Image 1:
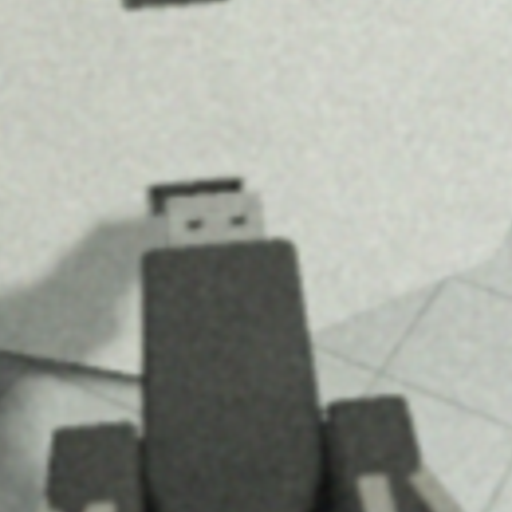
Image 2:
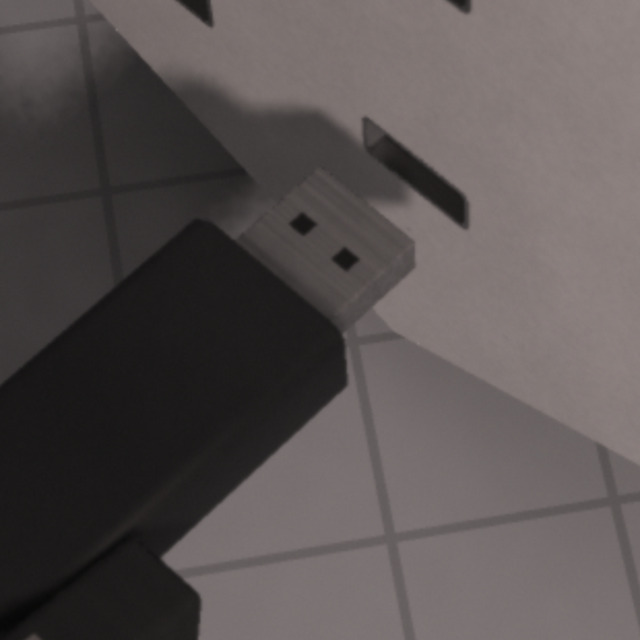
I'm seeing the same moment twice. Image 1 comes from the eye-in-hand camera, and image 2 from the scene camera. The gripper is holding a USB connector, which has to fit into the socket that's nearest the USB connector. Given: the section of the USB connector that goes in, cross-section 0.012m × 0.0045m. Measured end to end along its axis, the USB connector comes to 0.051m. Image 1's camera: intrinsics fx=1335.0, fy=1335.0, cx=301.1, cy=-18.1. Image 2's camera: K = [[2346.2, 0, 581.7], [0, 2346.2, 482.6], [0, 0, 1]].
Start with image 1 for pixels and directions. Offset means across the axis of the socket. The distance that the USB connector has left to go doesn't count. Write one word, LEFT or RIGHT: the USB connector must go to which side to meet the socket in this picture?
LEFT
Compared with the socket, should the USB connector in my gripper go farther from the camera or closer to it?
It should go farther from the camera.
